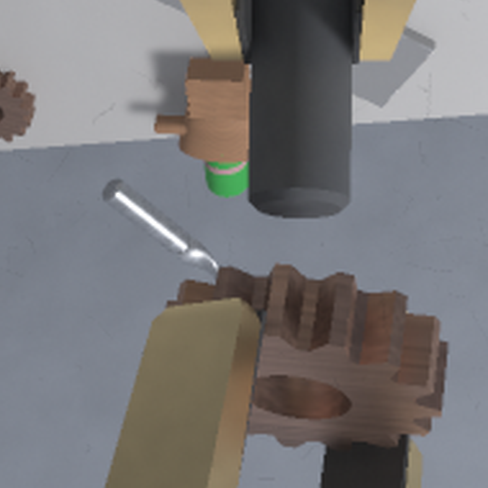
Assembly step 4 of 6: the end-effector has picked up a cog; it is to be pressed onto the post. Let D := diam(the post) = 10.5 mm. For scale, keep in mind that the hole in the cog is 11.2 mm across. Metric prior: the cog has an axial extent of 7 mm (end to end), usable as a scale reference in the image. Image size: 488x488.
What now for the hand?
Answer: Tilt the cog's back end 7 degrees right and 16 degrees to the far side, pivoting on its leading end. Shift the cog 0.9 mm left and 4.5 mm to the near side. Then slide it straight on.
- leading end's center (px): [306, 330]
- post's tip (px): [299, 209]
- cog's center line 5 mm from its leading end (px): [299, 375]
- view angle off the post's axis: 77 degrees
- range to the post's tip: 14.7 cm
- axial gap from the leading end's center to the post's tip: 11.7 mm
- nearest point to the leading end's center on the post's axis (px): [297, 323]
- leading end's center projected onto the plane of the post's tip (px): [307, 219]
